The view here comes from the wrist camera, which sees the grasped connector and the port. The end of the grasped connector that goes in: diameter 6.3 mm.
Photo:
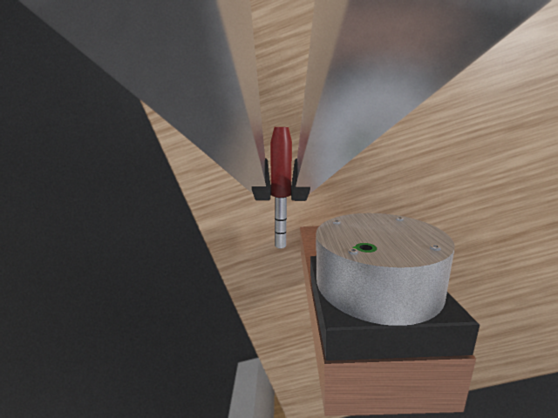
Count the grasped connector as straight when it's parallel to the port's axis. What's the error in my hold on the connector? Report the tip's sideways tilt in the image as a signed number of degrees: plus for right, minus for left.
-3.6°
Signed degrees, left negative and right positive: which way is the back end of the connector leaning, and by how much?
+3.6°
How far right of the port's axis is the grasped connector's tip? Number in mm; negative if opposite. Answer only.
-46
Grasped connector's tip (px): x=280, y=247
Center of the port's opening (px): x=365, y=247
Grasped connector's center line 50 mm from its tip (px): x=281, y=155
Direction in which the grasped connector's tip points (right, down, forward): [-0.01, 0.95, 0.31]
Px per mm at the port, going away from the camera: 0.9
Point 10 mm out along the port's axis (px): x=366, y=230
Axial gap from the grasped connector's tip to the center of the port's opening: 2 mm
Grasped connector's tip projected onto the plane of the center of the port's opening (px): x=280, y=250
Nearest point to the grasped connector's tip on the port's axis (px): x=366, y=244
